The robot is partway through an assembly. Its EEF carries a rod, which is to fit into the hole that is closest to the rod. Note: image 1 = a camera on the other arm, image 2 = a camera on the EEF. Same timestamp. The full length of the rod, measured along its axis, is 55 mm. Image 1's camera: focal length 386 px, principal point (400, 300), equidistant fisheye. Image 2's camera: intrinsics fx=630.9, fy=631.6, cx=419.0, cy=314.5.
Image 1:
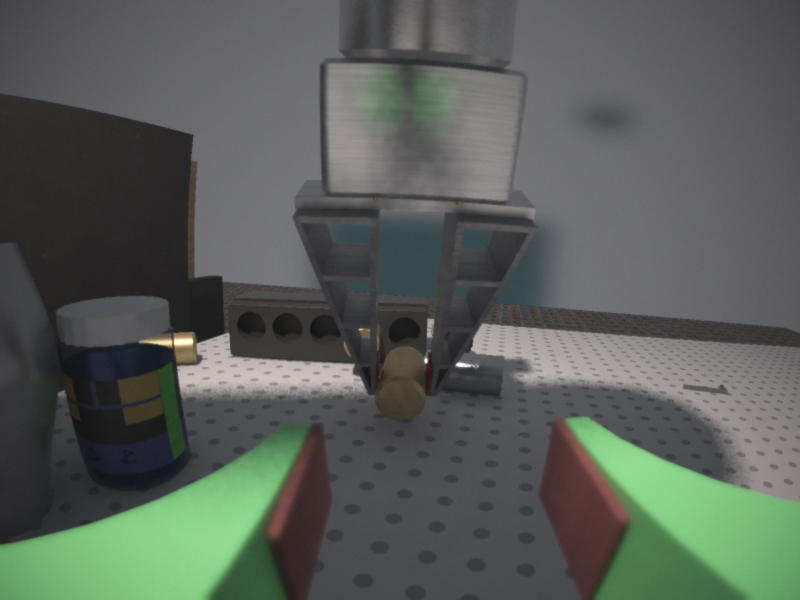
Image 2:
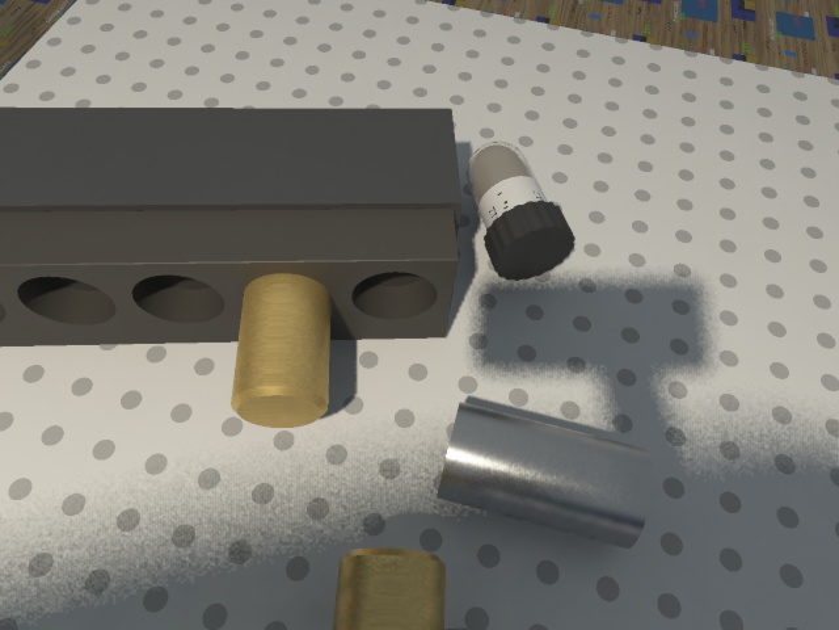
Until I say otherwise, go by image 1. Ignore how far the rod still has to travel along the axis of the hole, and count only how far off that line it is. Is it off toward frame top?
No
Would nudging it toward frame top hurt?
No
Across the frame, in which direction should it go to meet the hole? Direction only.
right
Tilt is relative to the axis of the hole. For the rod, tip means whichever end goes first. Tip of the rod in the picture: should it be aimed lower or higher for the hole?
lower
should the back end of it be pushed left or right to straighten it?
right
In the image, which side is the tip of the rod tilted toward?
Right
